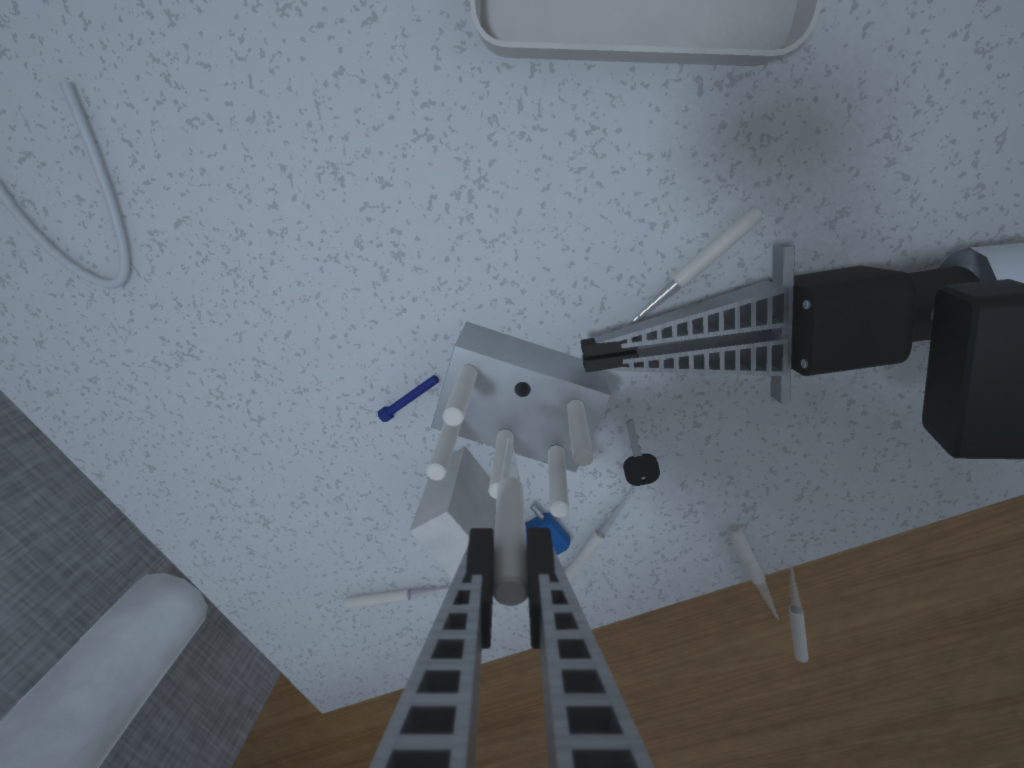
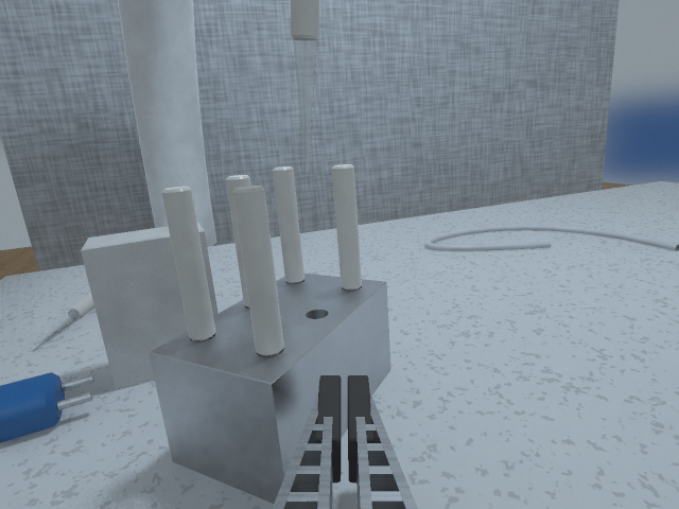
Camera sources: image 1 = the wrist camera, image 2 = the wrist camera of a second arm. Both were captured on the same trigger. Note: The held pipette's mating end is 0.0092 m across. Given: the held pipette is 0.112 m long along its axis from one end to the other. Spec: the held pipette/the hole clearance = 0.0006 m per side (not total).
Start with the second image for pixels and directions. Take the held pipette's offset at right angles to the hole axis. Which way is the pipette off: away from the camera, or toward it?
away
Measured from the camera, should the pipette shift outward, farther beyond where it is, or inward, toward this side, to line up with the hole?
Inward
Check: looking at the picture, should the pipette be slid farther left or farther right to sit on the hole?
Farther left
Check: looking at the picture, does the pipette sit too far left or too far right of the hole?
Too far right
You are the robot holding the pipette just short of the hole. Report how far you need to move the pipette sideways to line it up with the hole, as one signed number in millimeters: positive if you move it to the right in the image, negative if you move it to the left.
-1.1 mm
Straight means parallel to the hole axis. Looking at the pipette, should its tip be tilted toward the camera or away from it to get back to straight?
toward
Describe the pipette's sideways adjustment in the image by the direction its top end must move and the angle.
Left, 5.1°
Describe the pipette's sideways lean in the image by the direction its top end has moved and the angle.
Right, 5.1°
